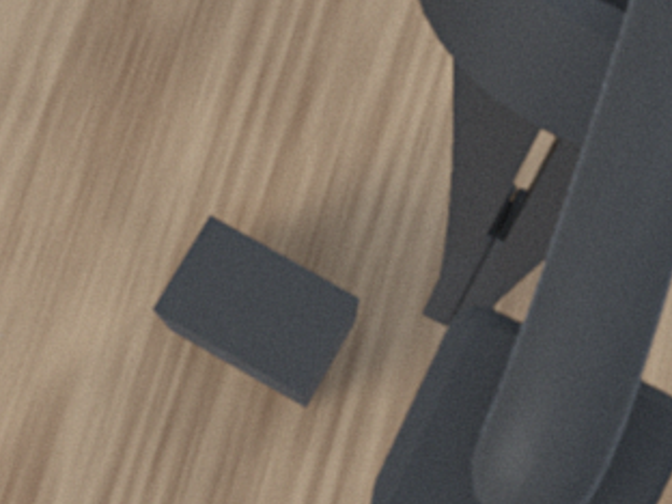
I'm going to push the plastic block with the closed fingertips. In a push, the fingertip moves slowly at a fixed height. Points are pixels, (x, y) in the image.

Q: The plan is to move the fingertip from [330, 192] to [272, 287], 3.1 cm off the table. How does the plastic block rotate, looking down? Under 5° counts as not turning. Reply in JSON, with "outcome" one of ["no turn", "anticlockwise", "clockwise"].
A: {"outcome": "no turn"}
